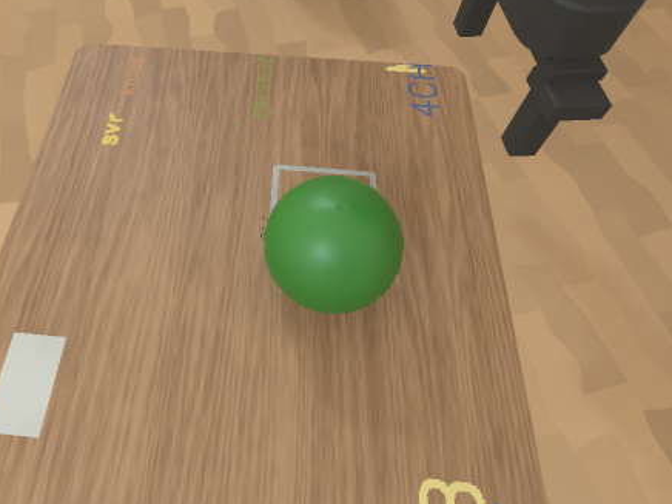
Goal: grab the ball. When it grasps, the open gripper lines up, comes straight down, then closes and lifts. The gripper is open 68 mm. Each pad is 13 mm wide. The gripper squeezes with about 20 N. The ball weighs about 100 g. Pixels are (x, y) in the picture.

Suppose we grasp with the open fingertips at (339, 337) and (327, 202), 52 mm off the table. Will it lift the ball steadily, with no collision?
No
